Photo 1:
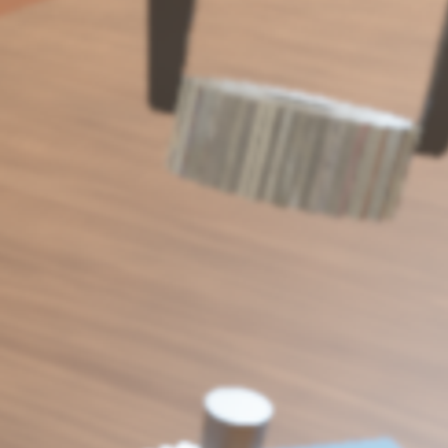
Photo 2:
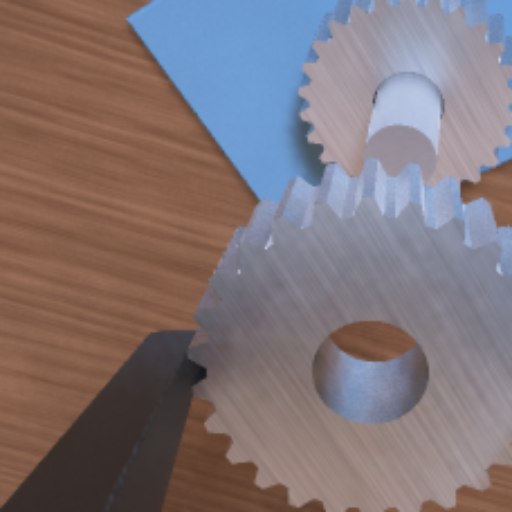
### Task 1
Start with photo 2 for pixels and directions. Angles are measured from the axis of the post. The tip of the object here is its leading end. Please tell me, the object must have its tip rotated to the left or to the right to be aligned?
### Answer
To the right.
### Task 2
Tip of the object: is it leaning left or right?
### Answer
Left.
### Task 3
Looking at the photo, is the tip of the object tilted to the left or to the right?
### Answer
To the left.
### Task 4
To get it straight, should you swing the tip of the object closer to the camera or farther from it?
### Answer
closer
